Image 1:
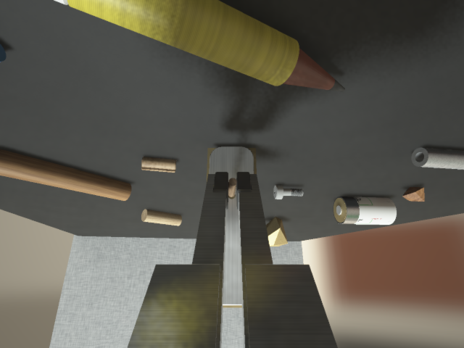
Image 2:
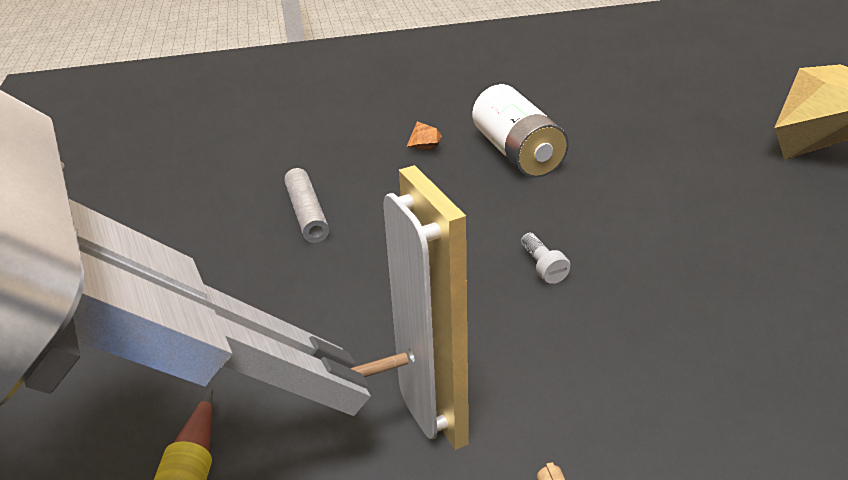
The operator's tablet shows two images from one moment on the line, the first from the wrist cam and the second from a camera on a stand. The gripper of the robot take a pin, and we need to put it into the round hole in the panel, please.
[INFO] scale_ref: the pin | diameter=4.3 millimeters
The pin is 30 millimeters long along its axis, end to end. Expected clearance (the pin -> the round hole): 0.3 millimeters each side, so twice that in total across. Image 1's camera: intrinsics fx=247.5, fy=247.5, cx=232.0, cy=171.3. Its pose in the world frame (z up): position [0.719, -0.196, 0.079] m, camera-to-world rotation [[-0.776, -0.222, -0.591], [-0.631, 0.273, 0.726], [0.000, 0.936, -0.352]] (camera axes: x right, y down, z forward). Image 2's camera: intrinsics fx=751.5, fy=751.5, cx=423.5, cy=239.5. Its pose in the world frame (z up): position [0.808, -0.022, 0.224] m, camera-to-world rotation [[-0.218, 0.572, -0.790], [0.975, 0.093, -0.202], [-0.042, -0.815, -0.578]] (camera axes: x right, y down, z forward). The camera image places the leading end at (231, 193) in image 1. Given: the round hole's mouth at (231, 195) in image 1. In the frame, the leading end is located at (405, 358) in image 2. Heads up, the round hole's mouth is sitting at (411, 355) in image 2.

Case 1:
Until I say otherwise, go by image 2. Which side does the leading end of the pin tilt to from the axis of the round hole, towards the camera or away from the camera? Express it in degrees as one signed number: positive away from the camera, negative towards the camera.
1.9
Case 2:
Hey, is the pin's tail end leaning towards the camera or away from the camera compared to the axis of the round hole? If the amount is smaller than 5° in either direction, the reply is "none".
none
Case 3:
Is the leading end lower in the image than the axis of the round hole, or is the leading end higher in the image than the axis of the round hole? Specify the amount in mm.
0 mm
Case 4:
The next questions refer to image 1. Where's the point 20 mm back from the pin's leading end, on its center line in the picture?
(232, 186)
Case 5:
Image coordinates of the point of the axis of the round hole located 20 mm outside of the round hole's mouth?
(231, 185)
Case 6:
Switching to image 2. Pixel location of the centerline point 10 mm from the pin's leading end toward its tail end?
(379, 366)
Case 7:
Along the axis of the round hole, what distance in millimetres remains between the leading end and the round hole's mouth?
2 mm
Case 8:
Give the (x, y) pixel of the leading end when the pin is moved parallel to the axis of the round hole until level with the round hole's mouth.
(411, 356)
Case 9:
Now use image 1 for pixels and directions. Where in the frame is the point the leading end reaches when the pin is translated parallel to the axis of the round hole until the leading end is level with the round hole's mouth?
(231, 194)
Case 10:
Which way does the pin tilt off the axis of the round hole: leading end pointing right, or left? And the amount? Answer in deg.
1.4° left
